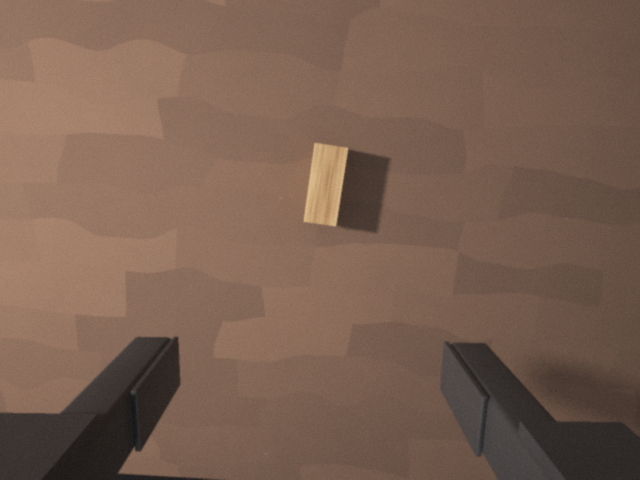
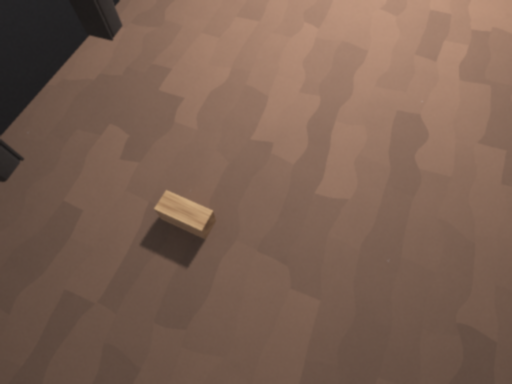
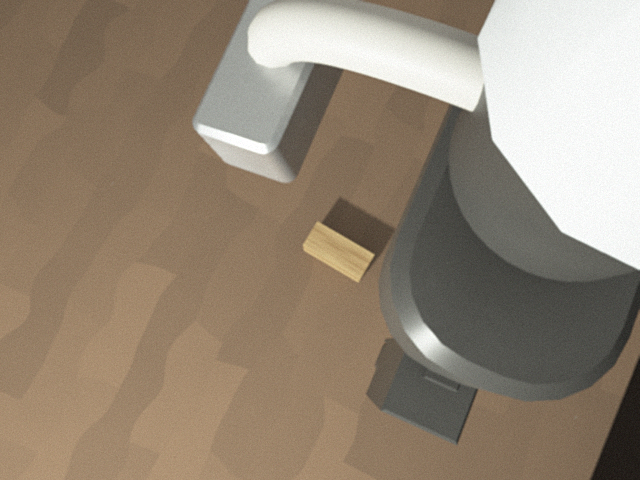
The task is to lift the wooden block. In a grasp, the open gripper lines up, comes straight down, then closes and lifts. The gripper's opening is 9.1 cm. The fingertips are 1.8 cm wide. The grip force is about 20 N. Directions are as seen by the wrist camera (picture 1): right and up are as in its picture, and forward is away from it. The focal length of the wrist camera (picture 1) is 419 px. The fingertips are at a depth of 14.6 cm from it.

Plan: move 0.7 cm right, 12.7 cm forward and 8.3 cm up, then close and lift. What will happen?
It's held firmly, and lifts cleanly.

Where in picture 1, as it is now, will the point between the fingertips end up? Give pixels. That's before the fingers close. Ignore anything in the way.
[326, 178]

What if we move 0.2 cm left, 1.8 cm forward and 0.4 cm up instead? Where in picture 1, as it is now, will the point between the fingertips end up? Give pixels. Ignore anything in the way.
[306, 338]

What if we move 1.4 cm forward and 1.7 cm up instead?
[312, 306]

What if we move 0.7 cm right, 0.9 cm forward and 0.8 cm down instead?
[330, 376]

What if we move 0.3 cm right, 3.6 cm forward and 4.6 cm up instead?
[319, 231]
